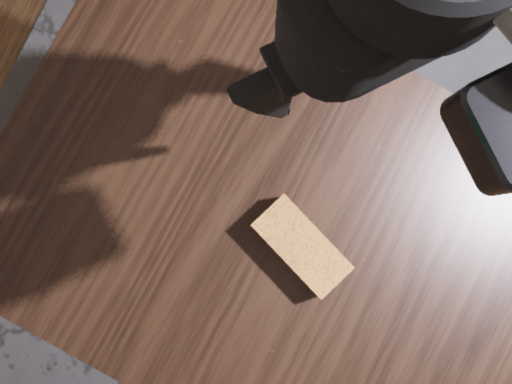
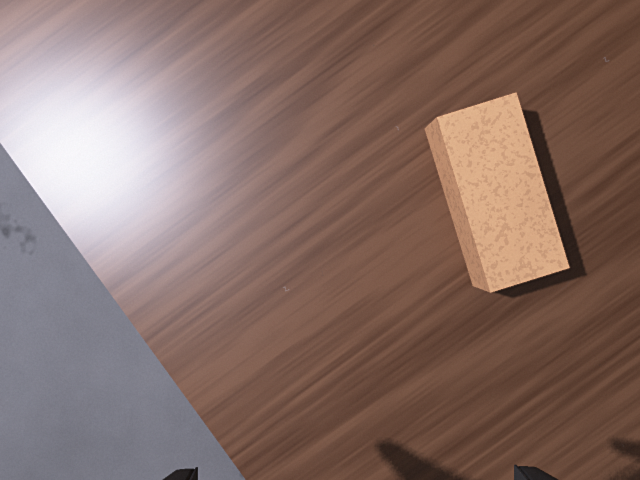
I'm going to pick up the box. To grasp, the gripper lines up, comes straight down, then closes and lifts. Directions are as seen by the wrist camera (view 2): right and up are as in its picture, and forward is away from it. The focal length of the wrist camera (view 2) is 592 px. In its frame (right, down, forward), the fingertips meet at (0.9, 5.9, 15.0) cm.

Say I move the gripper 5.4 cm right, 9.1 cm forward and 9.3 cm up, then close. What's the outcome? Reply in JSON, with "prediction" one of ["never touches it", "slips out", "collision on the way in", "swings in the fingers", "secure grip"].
{"prediction": "secure grip"}
